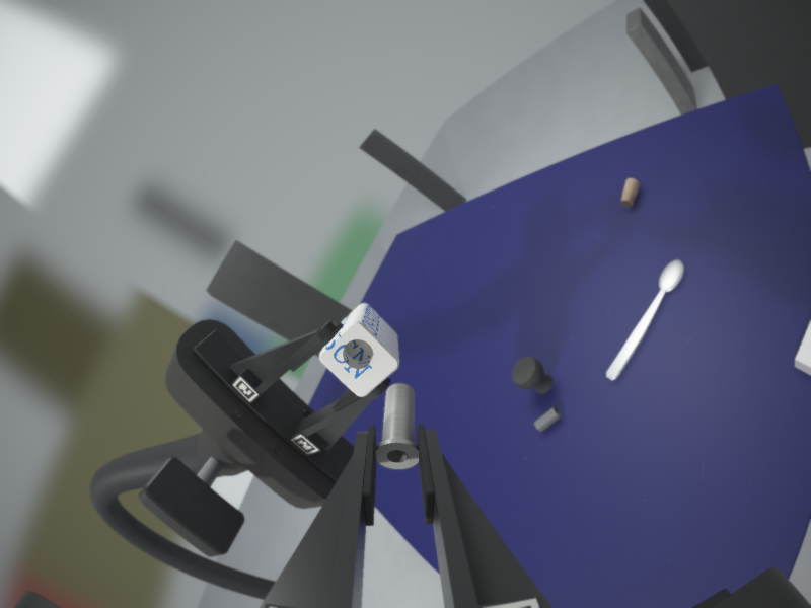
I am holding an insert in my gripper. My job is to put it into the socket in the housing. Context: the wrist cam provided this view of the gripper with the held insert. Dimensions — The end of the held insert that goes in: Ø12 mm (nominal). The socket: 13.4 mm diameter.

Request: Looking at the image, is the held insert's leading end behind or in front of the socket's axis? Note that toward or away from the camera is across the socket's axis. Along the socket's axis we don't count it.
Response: behind
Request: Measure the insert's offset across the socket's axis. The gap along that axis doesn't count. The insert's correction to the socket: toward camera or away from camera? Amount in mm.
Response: Toward camera, 14 mm.
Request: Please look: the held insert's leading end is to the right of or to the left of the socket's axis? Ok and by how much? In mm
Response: 19 mm right
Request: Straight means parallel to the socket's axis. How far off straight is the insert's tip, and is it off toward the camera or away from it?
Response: 18°, toward the camera
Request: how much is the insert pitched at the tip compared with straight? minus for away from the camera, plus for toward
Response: +18°
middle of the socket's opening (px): (358, 354)
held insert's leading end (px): (400, 393)
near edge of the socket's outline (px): (359, 339)
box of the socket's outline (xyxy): [342, 339, 373, 368]
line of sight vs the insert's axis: 43°
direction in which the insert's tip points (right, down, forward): [0.02, -0.48, 0.88]
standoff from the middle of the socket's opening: 7 mm
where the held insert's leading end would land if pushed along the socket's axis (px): (400, 387)
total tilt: 18°
